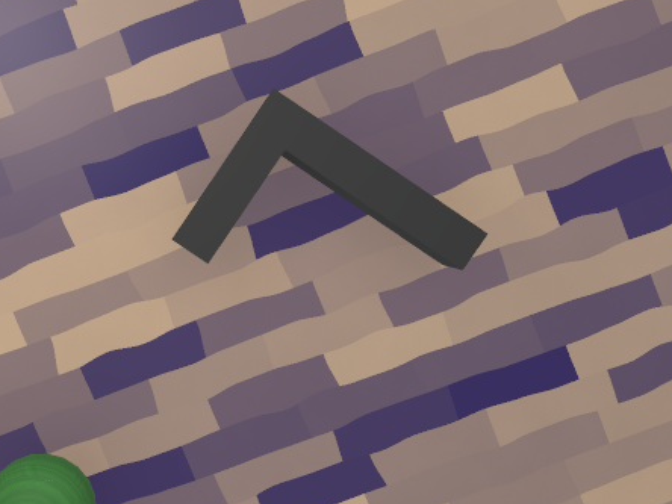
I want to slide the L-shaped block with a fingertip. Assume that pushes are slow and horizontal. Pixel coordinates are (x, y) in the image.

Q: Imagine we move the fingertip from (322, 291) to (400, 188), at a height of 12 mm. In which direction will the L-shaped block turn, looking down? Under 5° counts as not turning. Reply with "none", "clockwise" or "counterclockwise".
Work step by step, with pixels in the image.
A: In the image, it goes mostly up.
The center of mass is at (315, 186).
The push's line passes right of the center of mass.
Pushing up, right of the center of mass, turns it counterclockwise.
Answer: counterclockwise
